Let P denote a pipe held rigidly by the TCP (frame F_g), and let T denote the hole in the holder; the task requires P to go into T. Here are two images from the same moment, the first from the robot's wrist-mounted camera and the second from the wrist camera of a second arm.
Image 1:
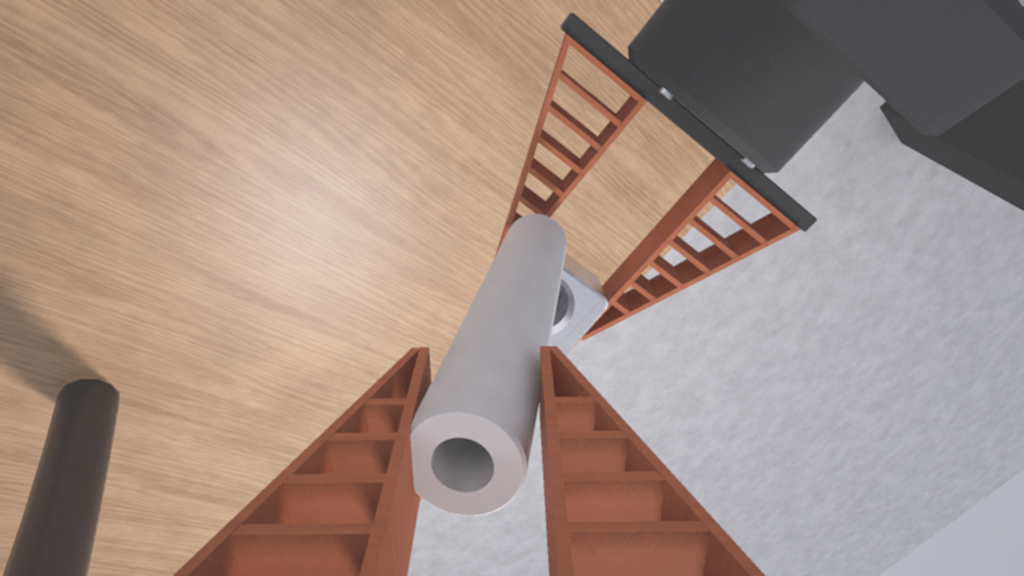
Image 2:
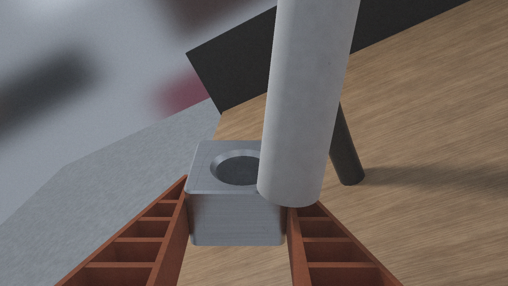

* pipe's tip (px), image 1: (536,243)
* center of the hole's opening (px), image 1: (539,305)
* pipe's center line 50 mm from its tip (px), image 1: (518,295)
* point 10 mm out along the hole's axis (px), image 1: (540,315)
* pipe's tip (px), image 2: (288,188)
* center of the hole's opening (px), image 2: (243,165)
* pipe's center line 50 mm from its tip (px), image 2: (313,28)
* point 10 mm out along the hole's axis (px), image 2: (242,142)
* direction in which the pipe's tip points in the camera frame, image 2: [-0.09, 0.91, 0.41]
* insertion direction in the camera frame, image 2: [0.00, 0.87, 0.49]
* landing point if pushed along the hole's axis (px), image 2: (287,194)
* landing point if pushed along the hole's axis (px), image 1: (536,241)

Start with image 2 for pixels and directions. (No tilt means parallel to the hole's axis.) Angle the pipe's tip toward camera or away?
away

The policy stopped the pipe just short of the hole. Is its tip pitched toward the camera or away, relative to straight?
Its tip is pitched toward the camera.

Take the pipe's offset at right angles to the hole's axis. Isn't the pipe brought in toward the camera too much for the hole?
Yes

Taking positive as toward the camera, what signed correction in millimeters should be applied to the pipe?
-17 mm

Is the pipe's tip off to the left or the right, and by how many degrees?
The left, 5°

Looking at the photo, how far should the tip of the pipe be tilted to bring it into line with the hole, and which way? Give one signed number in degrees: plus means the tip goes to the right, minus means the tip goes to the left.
5°

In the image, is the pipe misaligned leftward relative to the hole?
No

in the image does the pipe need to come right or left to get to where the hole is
left

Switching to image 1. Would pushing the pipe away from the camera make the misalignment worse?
No

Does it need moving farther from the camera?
Yes.
